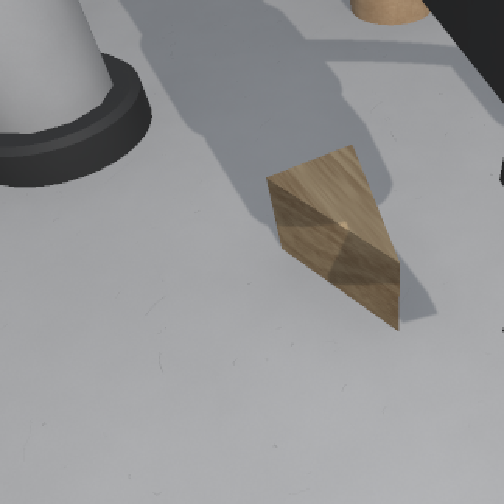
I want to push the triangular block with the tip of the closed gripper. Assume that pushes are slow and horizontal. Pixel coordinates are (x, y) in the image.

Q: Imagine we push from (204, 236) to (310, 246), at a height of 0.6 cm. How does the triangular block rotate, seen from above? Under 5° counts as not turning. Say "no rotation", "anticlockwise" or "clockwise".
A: clockwise
